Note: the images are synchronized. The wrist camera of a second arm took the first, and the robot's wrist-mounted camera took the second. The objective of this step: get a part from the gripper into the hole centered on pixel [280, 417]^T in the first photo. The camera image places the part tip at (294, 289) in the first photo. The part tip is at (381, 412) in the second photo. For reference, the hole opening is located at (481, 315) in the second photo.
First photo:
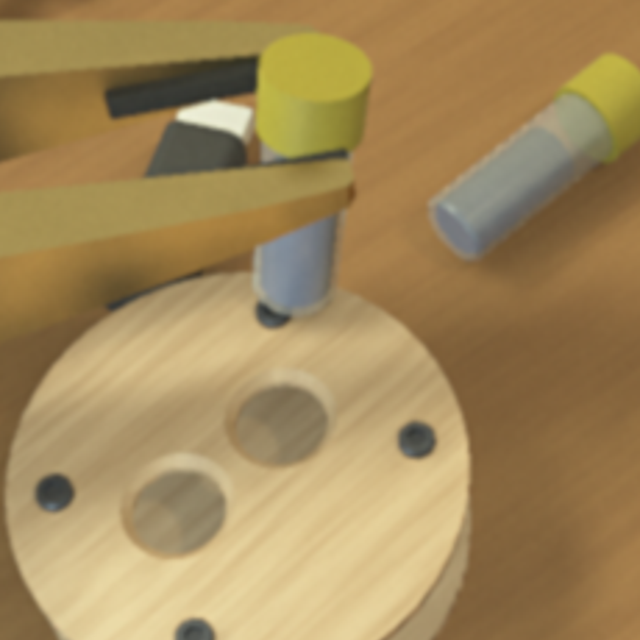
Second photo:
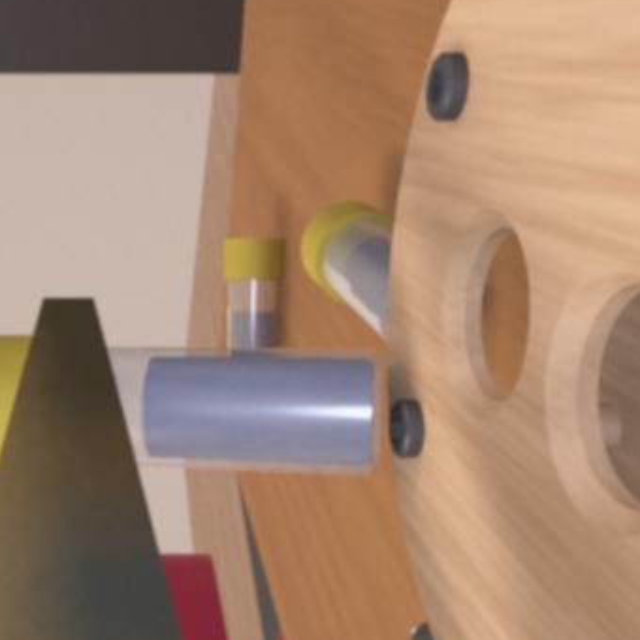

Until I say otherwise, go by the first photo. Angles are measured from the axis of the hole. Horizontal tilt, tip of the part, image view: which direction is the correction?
Right
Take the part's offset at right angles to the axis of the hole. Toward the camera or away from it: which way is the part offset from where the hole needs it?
Away
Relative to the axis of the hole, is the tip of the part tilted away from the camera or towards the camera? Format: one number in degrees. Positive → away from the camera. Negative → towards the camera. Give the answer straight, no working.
-13
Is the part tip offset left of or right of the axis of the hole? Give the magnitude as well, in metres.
Right, 0.0061 m
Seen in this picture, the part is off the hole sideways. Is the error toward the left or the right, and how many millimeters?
Toward the right, 6.1 mm
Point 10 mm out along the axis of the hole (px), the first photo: (274, 387)
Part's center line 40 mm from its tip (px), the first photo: (313, 92)
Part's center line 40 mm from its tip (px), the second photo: (27, 403)
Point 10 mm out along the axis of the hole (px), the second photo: (363, 315)
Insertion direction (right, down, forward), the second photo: [1.00, 0.00, 0.00]
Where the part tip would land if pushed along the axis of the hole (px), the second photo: (399, 412)
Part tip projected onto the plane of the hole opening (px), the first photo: (295, 295)
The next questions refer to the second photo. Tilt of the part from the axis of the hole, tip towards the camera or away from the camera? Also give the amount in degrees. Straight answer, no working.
Towards, 17°
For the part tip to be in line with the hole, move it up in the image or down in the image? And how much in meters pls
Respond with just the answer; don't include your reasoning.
Up, 0.0092 m
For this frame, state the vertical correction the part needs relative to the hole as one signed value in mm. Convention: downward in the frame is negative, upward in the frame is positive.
+9.2 mm
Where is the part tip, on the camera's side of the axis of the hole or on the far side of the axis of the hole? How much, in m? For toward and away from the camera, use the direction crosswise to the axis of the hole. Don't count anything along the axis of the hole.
Far side, 0.0206 m
